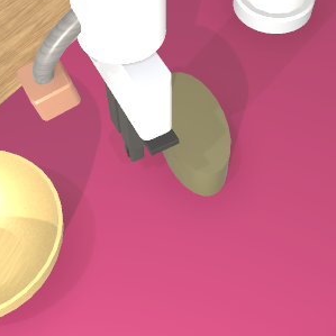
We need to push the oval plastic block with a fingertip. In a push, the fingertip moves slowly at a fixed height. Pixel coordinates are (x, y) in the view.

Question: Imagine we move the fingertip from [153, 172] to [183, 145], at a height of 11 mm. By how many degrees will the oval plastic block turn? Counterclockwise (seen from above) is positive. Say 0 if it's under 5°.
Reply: 0
